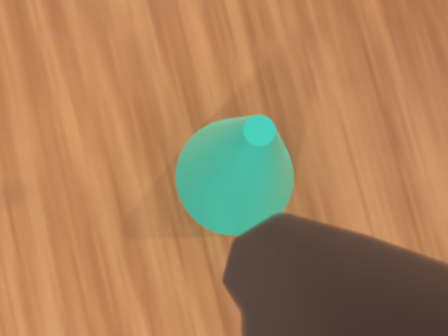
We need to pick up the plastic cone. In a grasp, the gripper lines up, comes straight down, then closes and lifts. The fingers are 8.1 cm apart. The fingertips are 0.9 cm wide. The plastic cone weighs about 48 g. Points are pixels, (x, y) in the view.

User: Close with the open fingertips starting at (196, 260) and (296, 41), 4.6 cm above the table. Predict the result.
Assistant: It's held firmly, and lifts cleanly.
